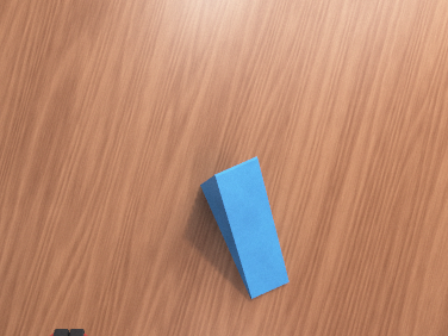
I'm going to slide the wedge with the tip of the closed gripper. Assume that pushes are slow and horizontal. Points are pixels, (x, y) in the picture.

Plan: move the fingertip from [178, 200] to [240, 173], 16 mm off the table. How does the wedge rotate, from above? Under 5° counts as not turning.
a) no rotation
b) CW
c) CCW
b
